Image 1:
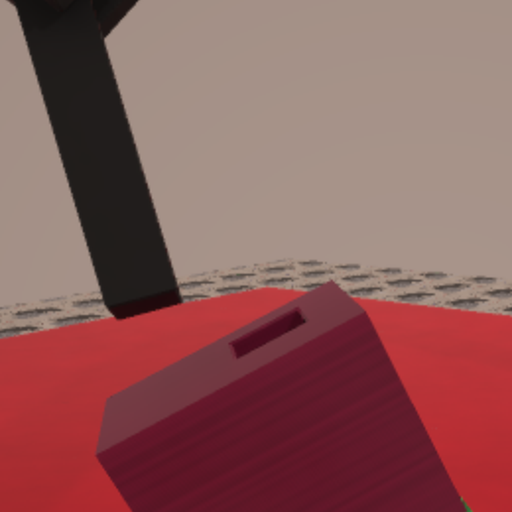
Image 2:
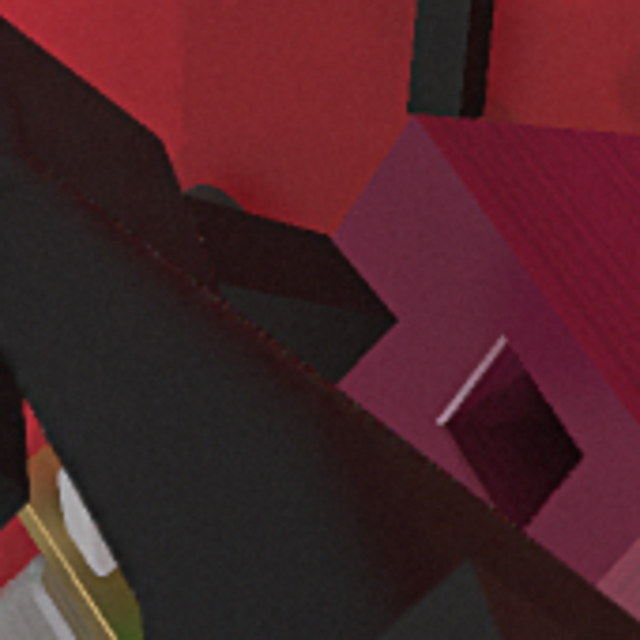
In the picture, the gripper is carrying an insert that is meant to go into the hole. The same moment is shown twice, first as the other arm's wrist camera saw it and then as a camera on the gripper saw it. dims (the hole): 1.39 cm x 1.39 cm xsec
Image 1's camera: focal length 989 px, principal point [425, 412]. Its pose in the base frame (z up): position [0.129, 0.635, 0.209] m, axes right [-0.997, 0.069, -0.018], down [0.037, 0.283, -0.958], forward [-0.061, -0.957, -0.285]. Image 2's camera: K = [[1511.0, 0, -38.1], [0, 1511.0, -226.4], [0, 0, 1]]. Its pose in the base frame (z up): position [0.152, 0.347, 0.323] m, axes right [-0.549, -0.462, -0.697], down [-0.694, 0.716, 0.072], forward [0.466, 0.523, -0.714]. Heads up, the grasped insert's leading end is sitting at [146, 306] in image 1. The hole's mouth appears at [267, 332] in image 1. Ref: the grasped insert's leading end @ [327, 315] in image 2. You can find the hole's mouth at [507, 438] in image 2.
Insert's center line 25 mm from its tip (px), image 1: [105, 171]
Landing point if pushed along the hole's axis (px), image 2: [425, 316]
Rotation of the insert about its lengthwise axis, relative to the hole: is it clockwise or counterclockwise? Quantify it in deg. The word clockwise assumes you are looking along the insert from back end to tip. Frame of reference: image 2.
3 degrees counterclockwise
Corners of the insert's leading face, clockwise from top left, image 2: [329, 240], [395, 320], [325, 392], [263, 309]
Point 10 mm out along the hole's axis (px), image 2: [435, 440]
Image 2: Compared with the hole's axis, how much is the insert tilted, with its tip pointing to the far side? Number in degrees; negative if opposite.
24
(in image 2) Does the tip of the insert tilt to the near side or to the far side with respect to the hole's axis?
Far side
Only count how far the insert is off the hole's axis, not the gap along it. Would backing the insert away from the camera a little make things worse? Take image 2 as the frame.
Yes
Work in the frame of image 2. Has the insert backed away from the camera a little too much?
Yes
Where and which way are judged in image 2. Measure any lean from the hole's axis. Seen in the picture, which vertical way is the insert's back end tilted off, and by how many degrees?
Up, 3°
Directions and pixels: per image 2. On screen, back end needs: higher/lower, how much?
Lower, 3°
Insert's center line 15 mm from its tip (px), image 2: [261, 301]
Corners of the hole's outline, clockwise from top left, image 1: [230, 342], [296, 308], [306, 321], [236, 358]
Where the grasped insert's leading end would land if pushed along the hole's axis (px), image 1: [187, 375]
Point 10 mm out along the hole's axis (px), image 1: [240, 284]
